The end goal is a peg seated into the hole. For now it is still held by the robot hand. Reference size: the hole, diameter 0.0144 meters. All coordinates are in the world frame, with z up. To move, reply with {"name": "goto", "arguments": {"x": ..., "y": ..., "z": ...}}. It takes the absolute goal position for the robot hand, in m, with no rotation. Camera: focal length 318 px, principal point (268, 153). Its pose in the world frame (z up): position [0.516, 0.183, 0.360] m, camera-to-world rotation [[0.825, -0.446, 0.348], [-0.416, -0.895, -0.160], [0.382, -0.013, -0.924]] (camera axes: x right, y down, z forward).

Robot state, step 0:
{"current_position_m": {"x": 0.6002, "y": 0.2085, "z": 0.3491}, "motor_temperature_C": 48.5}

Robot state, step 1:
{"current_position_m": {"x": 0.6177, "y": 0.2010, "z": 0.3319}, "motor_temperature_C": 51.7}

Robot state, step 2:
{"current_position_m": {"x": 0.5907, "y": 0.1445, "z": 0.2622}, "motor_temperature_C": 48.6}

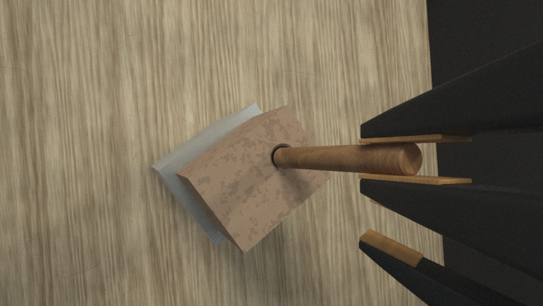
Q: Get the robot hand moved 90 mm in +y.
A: {"name": "goto", "arguments": {"x": 0.5907, "y": 0.2345, "z": 0.2622}}
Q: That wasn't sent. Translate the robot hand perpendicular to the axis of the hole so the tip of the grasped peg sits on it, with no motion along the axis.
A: {"name": "goto", "arguments": {"x": 0.5933, "y": 0.1432, "z": 0.2622}}
